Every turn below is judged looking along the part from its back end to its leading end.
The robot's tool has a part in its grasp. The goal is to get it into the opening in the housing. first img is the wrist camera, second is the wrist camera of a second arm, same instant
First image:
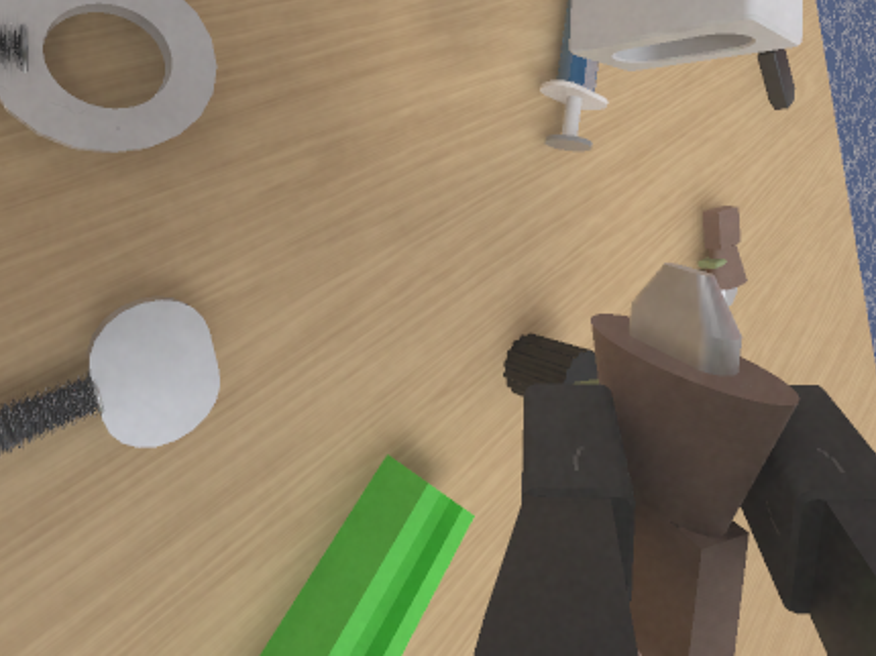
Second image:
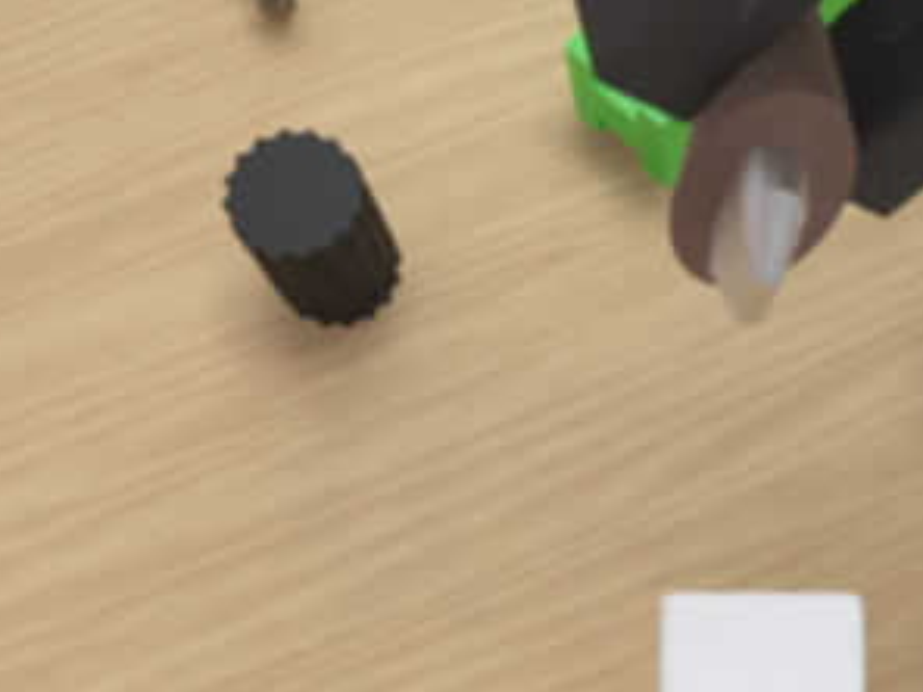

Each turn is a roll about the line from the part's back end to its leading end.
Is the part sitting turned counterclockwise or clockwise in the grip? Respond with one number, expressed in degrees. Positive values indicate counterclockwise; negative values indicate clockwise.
-31
